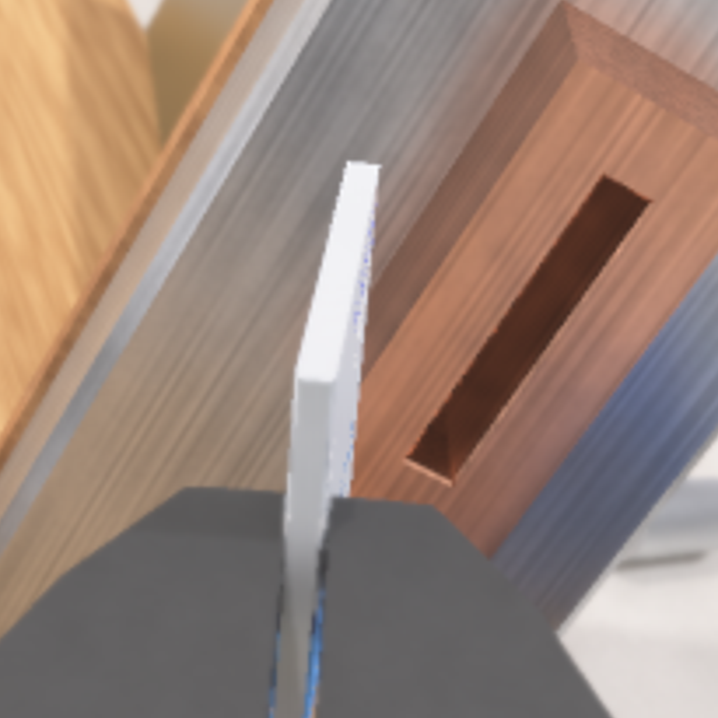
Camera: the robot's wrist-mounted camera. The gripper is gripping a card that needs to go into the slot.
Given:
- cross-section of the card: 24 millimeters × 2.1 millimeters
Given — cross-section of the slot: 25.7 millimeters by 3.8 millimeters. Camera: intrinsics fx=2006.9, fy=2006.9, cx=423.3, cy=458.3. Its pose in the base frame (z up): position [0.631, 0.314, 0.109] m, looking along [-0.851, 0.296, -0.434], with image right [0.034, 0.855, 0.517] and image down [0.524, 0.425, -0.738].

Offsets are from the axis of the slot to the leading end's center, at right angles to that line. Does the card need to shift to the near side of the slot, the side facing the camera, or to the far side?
far
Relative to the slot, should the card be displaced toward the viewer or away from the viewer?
Away from the viewer
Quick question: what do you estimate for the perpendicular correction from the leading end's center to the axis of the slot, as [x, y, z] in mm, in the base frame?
[0.0, 11.6, 4.5]
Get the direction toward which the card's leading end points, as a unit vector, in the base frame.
[-0.99, 0.10, 0.00]
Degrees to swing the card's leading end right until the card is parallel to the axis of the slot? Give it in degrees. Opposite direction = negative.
-5
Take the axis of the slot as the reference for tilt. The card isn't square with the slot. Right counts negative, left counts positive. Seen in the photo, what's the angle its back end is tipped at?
5°
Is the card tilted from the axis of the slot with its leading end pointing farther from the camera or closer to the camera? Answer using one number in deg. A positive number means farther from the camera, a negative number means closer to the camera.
4
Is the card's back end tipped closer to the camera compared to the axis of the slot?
yes
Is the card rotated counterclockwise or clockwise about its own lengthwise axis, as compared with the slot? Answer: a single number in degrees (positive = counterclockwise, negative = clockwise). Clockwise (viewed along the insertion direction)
26
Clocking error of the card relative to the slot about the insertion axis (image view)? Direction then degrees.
CCW 26 deg
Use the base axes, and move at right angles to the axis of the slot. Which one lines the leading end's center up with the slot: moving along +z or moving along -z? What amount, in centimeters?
+z, 0.45 cm
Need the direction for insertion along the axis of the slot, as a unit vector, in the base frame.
[-1.00, 0.00, 0.00]
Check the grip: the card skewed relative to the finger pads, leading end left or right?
right
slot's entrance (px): [524, 337]
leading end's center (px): [349, 328]
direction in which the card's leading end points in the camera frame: [0.05, -0.47, 0.88]
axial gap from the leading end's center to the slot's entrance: 0.24 cm
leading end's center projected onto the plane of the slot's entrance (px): [349, 312]
